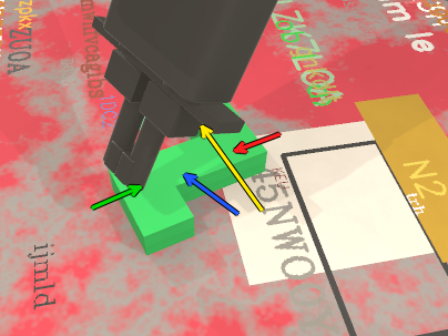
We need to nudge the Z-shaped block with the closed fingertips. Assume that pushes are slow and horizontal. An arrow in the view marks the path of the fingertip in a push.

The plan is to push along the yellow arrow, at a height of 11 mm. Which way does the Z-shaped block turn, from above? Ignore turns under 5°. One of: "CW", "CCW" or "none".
CCW
